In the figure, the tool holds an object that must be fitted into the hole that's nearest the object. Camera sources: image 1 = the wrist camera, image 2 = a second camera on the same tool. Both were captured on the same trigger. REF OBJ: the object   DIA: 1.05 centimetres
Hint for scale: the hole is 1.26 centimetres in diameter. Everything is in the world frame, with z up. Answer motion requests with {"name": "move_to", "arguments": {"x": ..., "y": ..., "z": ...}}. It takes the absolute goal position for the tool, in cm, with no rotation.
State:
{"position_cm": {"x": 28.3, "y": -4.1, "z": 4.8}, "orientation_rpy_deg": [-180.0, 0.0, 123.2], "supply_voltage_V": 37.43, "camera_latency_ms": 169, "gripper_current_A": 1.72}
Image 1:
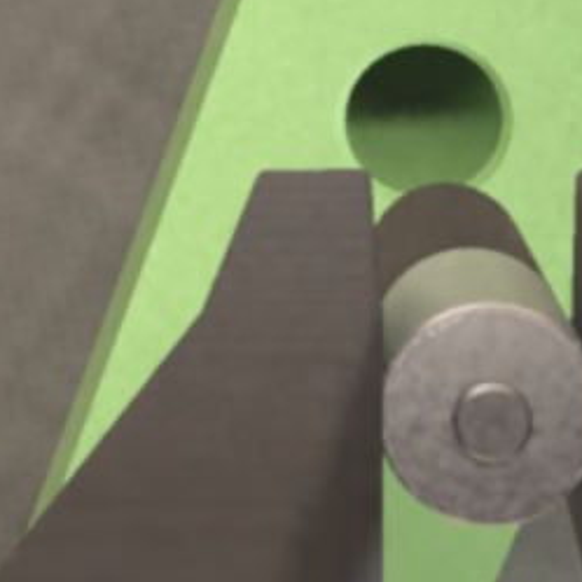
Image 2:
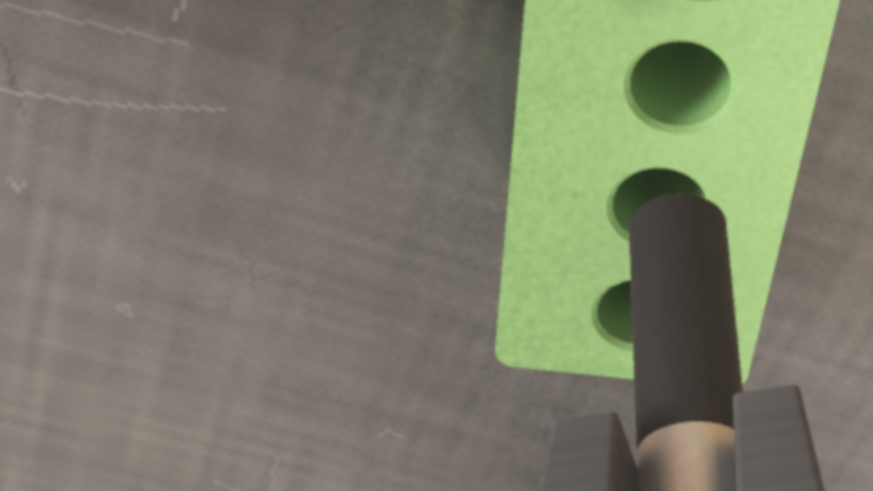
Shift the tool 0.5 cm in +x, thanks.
{"name": "move_to", "arguments": {"x": 28.8, "y": -4.1, "z": 4.8}}
